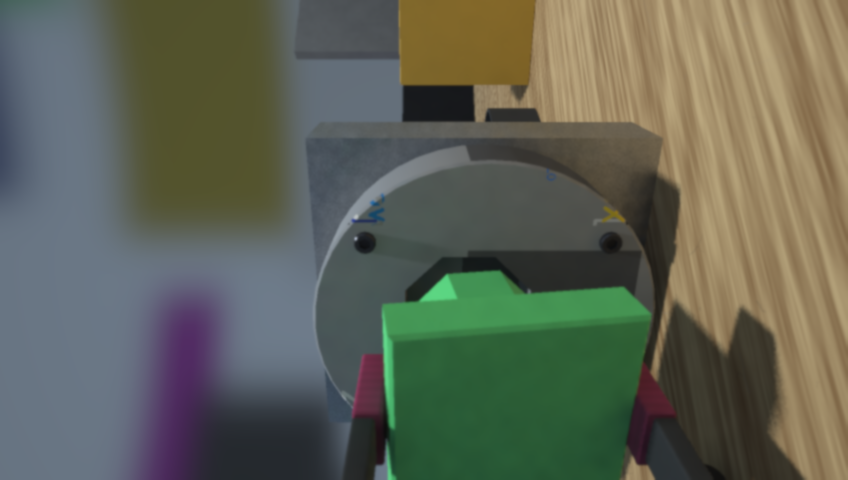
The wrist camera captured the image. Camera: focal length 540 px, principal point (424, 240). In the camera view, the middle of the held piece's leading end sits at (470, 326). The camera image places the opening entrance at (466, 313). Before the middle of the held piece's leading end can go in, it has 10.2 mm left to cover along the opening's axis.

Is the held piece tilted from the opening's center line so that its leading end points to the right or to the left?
left
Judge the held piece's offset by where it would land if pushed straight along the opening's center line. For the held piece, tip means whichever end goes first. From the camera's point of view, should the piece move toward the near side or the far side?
Toward the far side.
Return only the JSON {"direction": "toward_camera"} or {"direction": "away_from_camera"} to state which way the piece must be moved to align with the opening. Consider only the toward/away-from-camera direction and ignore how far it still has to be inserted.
{"direction": "away_from_camera"}
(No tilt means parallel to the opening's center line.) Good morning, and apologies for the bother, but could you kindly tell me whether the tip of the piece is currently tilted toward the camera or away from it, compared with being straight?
Toward
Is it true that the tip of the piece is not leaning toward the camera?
No
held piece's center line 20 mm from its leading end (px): (486, 364)
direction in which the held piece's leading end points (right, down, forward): [-0.14, -0.39, 0.91]
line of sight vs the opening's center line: 31°
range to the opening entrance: 18.1 cm
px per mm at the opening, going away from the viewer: 2.6
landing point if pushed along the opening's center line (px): (468, 309)
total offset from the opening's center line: 0.1 cm
